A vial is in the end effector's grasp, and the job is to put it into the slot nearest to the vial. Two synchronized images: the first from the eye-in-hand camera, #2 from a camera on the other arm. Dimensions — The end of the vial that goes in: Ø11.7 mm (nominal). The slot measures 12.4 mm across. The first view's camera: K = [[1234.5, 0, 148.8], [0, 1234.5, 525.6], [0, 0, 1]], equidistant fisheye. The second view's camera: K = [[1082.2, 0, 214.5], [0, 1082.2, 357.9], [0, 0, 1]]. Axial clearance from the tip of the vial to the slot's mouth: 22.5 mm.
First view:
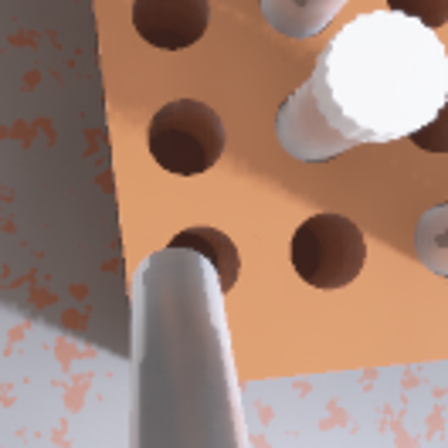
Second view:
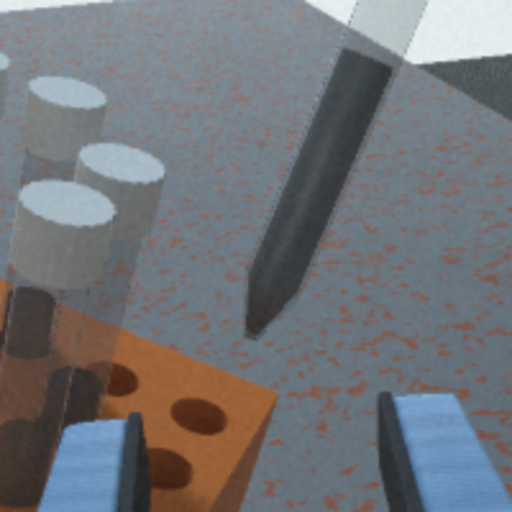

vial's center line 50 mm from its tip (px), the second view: [354, 89]
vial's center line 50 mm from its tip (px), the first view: [186, 420]
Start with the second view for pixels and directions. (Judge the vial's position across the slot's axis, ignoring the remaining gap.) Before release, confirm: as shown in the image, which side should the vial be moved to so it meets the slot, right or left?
Left
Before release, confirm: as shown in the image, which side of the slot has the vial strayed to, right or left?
Right
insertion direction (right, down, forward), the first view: [-0.02, -0.21, 0.98]
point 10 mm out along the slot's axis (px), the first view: [205, 264]
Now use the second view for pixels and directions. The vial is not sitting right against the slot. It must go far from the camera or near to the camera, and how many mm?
Far from the camera, by 1.7 mm.
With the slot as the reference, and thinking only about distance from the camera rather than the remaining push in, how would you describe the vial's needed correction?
Further from the camera
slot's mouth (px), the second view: [199, 416]
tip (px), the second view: [250, 336]
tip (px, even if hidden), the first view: [172, 263]
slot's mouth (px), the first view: [201, 264]
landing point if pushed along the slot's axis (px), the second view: [222, 427]
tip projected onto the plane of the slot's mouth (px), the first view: [166, 263]
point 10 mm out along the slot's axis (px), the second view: [210, 376]
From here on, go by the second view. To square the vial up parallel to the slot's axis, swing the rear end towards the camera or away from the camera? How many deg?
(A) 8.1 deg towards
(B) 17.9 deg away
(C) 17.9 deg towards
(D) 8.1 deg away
C
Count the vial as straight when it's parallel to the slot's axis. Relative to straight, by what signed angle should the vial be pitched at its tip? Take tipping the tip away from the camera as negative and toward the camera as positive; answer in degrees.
-17.9°
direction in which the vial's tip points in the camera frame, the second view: [-0.37, 0.89, 0.24]
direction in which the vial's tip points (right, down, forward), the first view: [-0.01, -0.51, 0.86]
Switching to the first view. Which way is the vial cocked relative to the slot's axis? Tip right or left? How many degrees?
right, 0.6 deg
